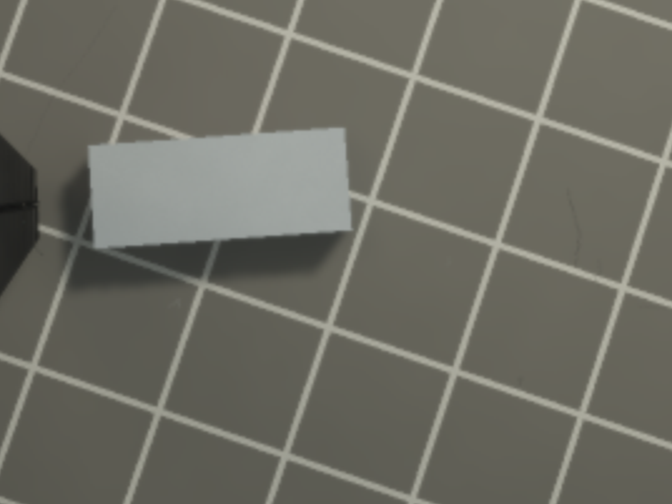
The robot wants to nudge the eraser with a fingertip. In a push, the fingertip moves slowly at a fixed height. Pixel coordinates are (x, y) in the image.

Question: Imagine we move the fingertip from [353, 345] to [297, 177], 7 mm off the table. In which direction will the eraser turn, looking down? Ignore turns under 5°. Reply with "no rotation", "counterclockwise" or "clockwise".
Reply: counterclockwise
